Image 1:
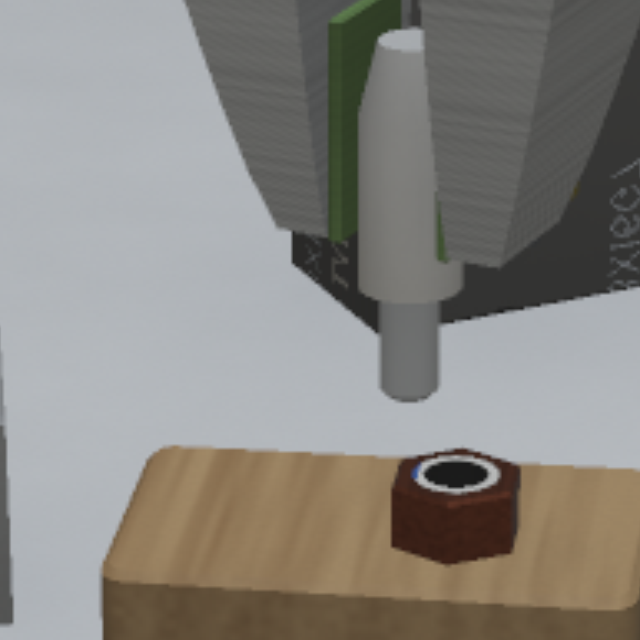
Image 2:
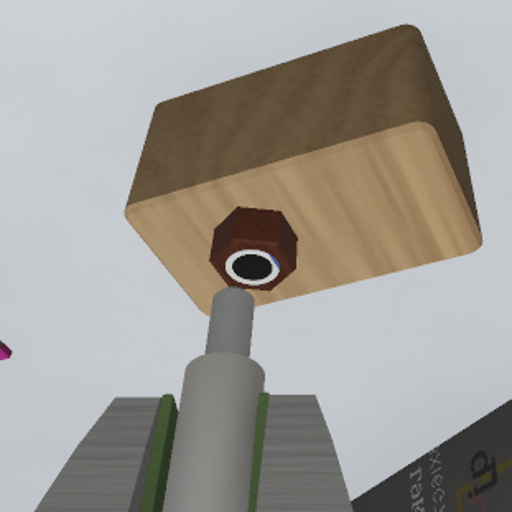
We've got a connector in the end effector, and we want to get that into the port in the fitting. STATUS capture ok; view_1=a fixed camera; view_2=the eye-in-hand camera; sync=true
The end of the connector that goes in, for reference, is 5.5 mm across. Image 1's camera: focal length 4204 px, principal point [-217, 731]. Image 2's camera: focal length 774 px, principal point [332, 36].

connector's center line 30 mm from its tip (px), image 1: [412, 88]
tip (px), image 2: [234, 295]
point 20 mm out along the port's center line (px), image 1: [458, 283]

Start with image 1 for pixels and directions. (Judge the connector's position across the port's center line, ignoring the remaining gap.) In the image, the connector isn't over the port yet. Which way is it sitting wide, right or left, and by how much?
Left, 4.5 mm

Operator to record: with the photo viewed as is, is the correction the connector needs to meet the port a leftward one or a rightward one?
Rightward
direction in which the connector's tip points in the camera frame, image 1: [0.06, 0.89, 0.46]

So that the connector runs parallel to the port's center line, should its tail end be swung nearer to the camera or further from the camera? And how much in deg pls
nearer, 1 deg
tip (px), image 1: [409, 394]
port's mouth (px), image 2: [252, 267]
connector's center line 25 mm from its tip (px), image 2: [210, 500]

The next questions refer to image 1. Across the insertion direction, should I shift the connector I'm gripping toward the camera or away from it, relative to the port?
I should shift it away from the camera.

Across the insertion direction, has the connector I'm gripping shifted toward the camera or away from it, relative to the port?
It has shifted toward the camera.
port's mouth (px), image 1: [456, 474]
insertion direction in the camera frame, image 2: [0.01, -0.58, 0.82]
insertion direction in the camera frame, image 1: [0.06, 0.88, 0.48]

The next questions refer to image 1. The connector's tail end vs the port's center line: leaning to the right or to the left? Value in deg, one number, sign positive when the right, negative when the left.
0
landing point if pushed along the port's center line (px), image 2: [243, 220]
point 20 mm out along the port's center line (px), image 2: [238, 392]
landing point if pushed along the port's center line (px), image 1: [407, 517]
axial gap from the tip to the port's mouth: 12.8 mm
